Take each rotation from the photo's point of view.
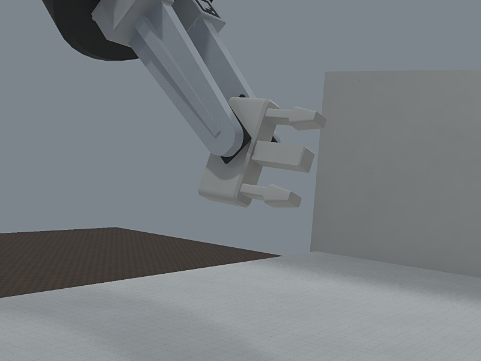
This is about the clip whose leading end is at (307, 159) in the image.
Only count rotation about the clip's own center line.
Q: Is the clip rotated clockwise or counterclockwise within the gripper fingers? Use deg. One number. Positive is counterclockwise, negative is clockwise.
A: -15
